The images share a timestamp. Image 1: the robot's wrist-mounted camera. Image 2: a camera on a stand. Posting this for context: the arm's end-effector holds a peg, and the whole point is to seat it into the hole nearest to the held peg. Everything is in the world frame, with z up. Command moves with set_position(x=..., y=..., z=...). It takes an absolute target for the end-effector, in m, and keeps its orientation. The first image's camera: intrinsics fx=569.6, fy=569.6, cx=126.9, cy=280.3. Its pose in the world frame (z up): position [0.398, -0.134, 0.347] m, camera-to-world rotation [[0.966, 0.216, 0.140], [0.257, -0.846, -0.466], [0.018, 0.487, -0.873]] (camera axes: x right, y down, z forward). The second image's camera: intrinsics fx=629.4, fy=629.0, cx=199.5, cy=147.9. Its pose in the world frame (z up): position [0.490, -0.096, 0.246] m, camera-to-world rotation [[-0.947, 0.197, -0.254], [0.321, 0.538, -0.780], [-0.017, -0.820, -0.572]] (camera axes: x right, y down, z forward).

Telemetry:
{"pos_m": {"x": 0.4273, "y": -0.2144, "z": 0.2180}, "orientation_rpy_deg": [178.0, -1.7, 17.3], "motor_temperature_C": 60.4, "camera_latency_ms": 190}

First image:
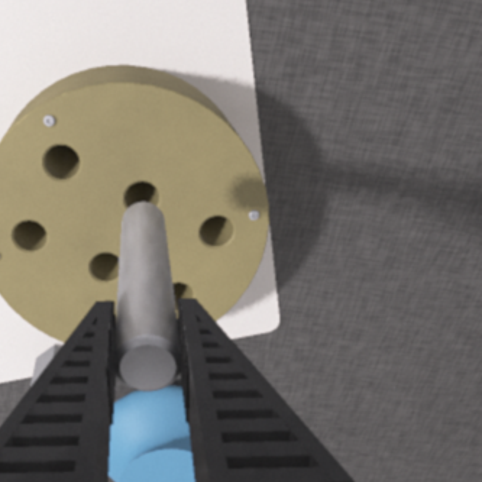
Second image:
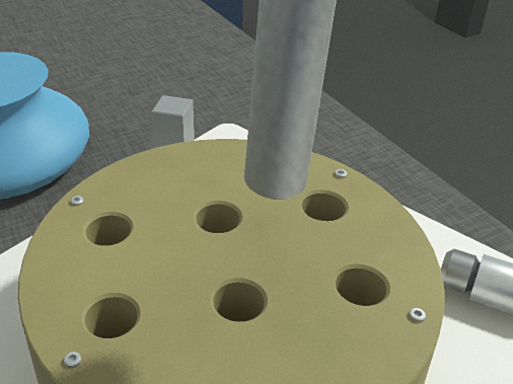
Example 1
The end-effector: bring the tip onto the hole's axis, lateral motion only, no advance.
set_position(x=0.4322, y=-0.2253, z=0.2180)

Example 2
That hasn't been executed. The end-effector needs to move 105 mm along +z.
set_position(x=0.4273, y=-0.2144, z=0.3230)
